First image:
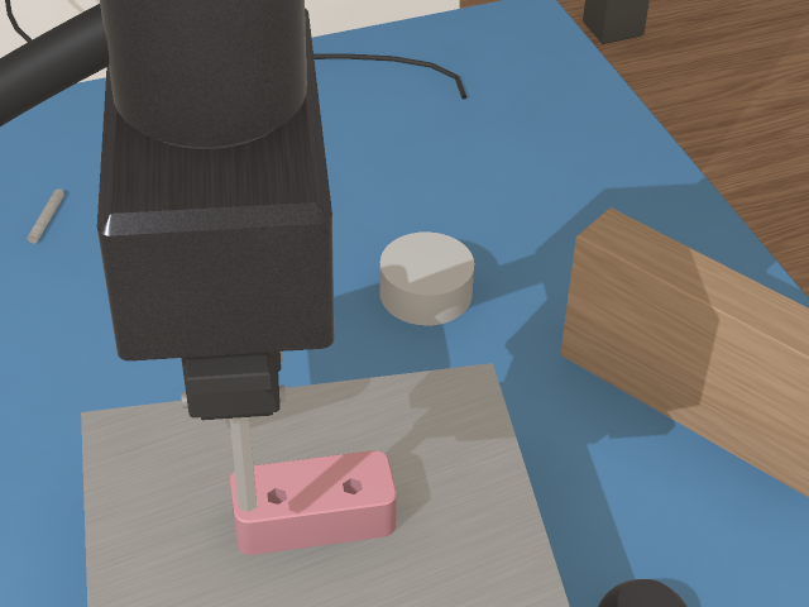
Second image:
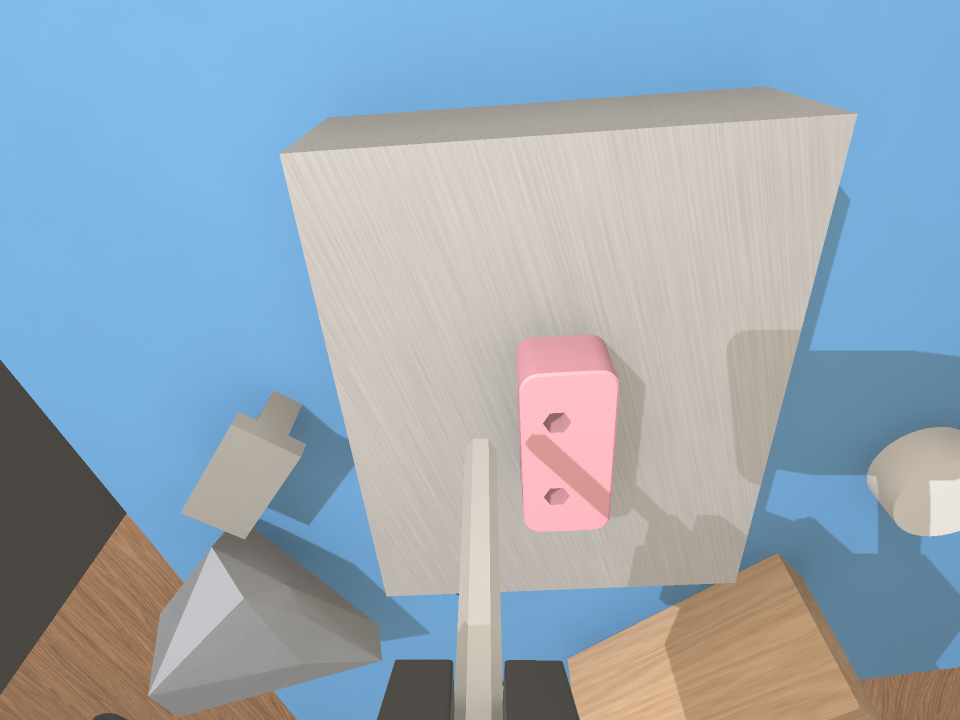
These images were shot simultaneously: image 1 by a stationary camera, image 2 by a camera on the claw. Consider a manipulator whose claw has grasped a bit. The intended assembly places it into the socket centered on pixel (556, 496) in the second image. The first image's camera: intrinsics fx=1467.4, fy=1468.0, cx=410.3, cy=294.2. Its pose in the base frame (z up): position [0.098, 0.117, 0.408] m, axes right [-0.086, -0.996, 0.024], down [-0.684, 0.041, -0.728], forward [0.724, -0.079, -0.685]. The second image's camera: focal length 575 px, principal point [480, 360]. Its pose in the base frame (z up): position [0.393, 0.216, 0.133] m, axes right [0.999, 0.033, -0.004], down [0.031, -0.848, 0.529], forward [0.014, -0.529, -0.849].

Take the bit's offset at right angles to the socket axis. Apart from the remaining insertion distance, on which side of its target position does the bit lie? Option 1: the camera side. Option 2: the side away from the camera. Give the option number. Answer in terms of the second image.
1

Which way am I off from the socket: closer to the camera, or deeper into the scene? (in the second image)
Closer to the camera.

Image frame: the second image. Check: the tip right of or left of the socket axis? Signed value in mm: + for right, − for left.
-17.3

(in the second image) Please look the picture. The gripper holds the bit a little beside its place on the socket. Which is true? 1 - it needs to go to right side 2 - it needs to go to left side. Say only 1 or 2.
1

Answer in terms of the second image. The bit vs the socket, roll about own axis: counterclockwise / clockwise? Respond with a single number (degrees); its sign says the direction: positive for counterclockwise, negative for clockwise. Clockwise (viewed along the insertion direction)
-4

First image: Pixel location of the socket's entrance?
[352, 486]

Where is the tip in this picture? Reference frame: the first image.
[247, 504]

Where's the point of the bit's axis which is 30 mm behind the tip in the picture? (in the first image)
[241, 442]

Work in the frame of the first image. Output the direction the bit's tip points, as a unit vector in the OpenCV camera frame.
[-0.02, 0.73, 0.69]

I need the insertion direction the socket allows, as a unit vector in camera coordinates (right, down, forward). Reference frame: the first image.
[-0.02, 0.73, 0.69]

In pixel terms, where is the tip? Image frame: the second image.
[480, 447]

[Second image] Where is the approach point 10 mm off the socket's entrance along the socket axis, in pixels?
[560, 524]

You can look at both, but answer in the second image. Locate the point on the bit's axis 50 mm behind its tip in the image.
[478, 681]

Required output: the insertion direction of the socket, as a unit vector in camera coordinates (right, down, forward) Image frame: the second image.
[0.00, -0.53, 0.85]

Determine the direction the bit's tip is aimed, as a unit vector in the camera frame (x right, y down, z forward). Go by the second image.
[0.01, -0.52, 0.85]

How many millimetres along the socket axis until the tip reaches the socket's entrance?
20.7 mm

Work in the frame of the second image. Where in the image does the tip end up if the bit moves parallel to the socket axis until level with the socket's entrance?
[481, 392]

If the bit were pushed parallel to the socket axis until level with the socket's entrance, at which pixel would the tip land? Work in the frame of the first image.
[251, 544]
